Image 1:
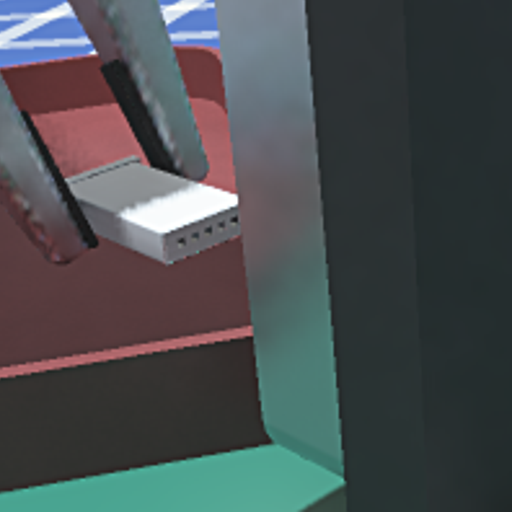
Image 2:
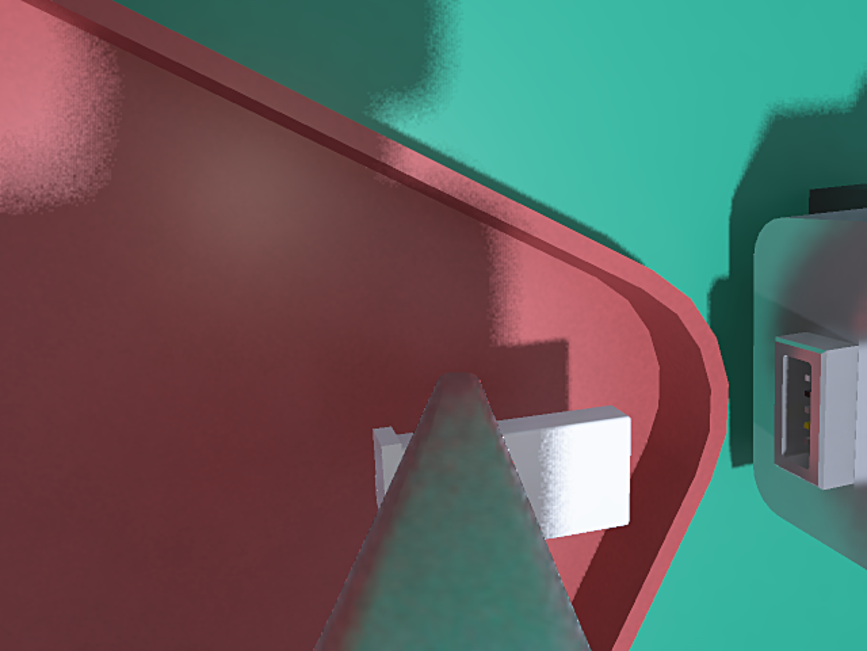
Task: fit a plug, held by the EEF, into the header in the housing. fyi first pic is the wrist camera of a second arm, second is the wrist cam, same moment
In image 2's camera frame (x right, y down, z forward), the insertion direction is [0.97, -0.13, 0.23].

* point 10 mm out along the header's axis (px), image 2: (723, 425)
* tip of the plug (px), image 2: (621, 464)
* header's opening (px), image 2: (796, 411)
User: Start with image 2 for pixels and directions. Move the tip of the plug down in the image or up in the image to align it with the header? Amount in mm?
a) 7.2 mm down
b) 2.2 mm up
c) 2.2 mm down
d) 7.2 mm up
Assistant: b
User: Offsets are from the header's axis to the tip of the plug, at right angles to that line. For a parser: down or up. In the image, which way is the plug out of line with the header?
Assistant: down
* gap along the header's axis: 23.3 mm
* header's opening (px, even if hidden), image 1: (357, 270)
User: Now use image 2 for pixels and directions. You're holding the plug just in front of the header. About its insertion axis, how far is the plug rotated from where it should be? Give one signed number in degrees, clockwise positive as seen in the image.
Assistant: +2°
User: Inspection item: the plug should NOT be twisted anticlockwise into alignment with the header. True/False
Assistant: False
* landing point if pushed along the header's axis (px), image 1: (341, 276)
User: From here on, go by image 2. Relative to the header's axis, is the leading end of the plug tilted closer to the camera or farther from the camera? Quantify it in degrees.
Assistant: 1° farther
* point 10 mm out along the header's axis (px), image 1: (295, 250)
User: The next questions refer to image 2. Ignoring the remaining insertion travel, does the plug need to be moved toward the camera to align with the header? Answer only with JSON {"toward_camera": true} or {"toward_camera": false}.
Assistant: {"toward_camera": true}
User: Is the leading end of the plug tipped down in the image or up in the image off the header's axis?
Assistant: down
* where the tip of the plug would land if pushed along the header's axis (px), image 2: (796, 430)
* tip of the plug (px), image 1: (208, 231)
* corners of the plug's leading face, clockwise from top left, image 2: (612, 403), (632, 416), (630, 525), (611, 507)
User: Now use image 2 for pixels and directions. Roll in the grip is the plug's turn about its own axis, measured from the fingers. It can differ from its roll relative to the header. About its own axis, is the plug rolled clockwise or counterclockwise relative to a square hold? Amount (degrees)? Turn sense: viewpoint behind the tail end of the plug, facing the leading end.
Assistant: 11° counterclockwise
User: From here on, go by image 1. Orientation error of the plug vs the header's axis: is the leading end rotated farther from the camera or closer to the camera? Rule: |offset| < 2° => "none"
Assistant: none
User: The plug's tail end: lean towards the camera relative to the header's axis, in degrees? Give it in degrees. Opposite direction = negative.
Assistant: -1
